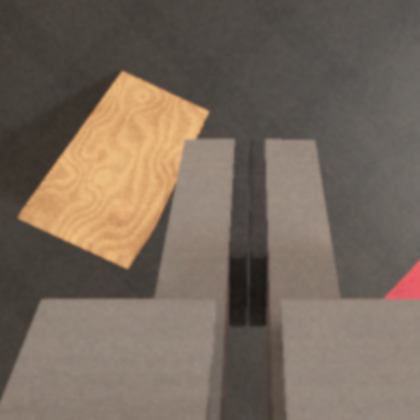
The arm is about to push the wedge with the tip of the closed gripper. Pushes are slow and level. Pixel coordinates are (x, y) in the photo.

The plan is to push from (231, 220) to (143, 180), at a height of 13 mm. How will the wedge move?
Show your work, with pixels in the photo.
In the photo, it goes mostly left.
The center of mass is at (121, 173).
The push's line passes through the center of mass.
Pushing left, through the center of mass, slides it with almost no turn.
Answer: It slides along with almost no turn.
